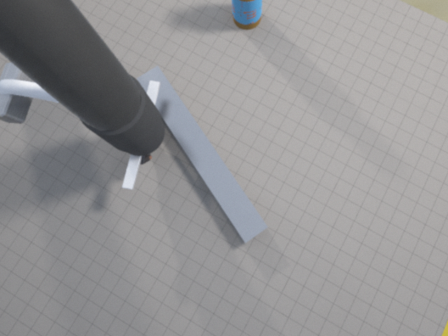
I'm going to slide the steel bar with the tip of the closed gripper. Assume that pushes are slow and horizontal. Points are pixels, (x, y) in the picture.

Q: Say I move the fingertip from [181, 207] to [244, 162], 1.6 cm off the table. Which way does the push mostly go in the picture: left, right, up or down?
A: right

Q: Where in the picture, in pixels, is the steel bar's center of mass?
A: [200, 150]

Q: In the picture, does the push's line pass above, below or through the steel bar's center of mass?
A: Below it

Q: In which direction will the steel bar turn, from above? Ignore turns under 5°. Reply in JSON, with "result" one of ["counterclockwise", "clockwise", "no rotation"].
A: {"result": "counterclockwise"}
